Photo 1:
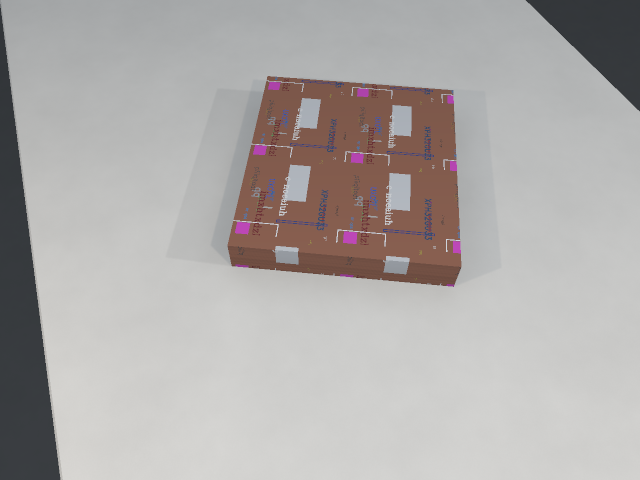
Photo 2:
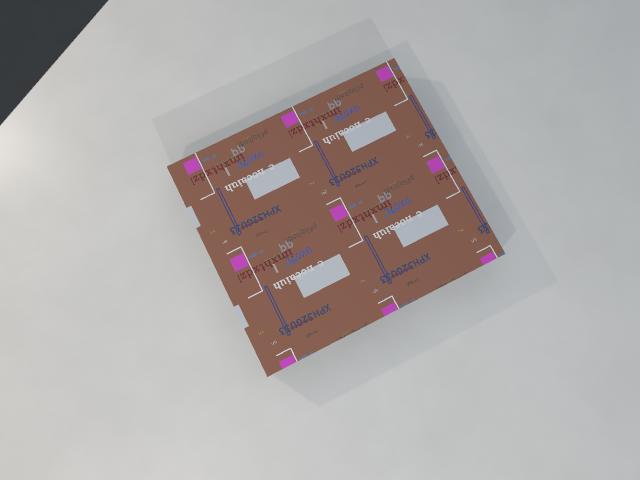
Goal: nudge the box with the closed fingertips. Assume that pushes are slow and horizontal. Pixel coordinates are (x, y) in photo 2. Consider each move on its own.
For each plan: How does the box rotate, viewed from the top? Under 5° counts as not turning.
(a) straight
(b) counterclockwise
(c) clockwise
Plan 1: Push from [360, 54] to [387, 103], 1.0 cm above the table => c
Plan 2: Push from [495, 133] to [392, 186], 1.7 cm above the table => a
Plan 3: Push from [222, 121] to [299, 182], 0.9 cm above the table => a
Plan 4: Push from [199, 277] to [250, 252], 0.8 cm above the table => a
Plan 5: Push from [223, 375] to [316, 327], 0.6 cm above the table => b
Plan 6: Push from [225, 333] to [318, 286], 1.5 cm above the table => b
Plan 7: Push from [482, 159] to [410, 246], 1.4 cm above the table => c
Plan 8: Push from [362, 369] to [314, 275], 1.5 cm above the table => c
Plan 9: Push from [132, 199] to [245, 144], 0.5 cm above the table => c
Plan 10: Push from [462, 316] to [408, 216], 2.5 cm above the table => b
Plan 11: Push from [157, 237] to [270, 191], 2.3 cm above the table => c
